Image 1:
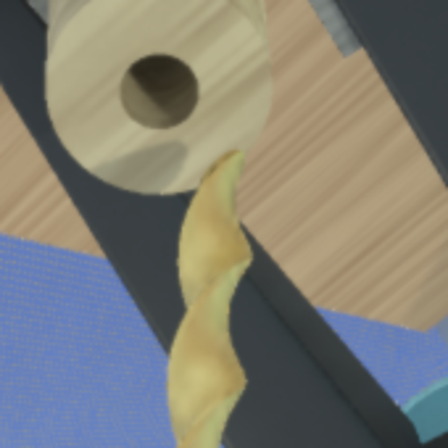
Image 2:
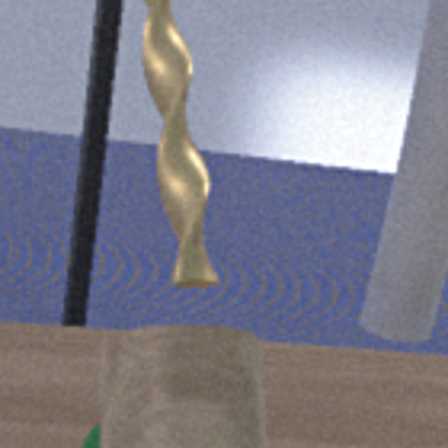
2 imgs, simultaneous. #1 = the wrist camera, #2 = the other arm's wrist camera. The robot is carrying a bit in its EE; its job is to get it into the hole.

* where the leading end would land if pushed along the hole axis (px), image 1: (218, 140)
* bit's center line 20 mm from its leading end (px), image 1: (210, 325)
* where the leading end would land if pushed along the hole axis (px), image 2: (198, 331)
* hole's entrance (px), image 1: (159, 92)
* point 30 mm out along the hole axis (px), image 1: (166, 299)
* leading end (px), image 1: (221, 176)

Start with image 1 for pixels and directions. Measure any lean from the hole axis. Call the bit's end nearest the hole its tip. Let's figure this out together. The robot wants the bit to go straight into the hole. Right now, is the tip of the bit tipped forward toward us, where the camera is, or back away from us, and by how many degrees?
Forward toward us, 3 degrees.

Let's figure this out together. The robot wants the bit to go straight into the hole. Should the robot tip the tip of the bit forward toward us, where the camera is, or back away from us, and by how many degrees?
Back away from us, 3 degrees.
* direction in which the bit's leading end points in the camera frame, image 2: [0.12, 0.97, -0.22]

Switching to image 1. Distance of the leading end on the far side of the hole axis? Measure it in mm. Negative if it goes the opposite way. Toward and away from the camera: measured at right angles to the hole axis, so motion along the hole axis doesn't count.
4.9

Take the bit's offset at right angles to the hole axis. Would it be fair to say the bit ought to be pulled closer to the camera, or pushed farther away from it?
pulled
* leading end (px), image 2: (197, 283)
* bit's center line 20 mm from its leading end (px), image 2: (176, 130)
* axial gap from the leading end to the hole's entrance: 5.8 mm

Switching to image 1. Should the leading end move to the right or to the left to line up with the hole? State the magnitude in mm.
5.1 mm left
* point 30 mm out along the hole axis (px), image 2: (174, 123)
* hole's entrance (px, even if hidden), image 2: (180, 344)
